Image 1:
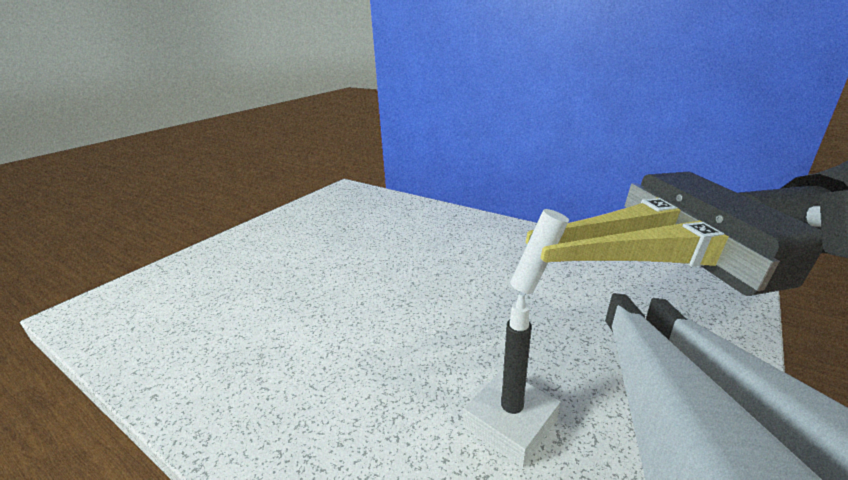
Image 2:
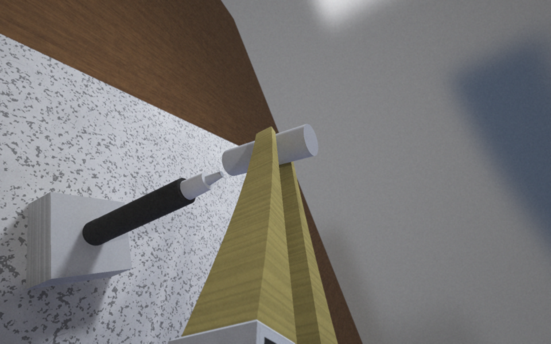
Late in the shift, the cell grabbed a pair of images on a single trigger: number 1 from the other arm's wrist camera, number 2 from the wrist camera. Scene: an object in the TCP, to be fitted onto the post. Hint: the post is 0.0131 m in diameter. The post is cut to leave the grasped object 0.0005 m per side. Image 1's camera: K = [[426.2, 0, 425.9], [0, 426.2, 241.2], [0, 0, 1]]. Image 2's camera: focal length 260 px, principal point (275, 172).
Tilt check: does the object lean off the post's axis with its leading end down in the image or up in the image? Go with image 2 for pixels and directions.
up

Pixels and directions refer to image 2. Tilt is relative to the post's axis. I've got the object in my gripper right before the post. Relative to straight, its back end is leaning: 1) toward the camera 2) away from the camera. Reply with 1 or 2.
1

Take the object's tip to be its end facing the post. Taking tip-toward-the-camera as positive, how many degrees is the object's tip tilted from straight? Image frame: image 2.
-18 degrees
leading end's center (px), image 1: (522, 286)
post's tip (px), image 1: (521, 294)
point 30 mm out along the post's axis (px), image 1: (525, 255)
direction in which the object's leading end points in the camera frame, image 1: [-0.30, 0.86, 0.42]
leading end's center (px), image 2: (231, 162)
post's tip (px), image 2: (222, 173)
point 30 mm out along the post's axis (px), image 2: (265, 153)
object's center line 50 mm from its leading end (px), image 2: (305, 141)
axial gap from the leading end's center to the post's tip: 8.4 mm
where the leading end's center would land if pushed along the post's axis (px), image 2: (219, 168)
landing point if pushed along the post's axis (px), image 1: (521, 297)
